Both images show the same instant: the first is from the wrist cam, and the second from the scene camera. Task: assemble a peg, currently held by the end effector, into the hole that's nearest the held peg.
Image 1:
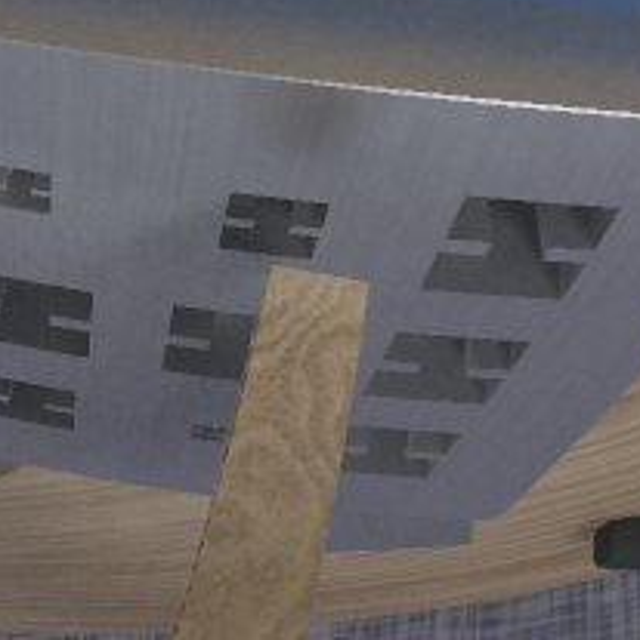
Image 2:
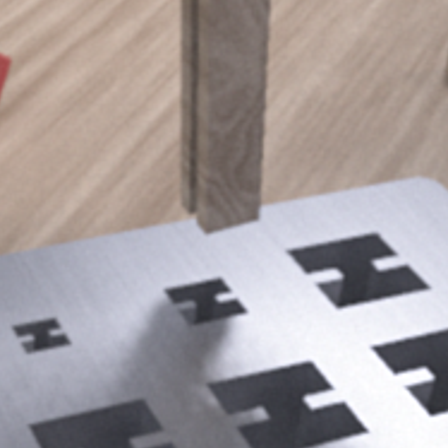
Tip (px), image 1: (310, 299)
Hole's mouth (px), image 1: (272, 227)
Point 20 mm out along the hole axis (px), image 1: (257, 364)
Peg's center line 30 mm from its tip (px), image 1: (258, 545)
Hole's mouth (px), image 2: (205, 301)
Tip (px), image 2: (220, 212)
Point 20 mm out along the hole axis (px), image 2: (216, 207)
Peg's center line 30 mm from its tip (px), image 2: (223, 58)
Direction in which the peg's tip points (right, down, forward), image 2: [0.04, 0.69, 0.72]
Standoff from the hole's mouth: 14.3 mm
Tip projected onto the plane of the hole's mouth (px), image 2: (212, 277)
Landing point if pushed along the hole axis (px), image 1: (317, 200)
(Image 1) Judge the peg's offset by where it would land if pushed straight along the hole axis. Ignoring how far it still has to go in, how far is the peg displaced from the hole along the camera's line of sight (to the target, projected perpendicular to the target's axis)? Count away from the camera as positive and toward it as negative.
-5.9 mm
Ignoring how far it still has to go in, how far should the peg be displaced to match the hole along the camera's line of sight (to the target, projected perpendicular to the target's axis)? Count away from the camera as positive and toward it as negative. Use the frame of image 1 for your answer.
+5.9 mm
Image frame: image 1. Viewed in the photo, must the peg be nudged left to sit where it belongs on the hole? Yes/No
Yes
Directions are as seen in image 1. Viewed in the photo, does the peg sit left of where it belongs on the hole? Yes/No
No
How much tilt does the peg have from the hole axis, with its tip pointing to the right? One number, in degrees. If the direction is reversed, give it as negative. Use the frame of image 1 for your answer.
5
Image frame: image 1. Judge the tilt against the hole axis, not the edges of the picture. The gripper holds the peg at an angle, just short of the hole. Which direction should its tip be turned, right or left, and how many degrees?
Left, 5 degrees
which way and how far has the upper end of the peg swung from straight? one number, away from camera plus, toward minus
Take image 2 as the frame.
-2°
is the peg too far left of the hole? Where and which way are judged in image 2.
no
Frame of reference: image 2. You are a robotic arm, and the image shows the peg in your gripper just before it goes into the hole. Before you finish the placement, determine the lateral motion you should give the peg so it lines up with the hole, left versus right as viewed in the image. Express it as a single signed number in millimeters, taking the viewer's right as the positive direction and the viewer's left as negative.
-0.8 mm
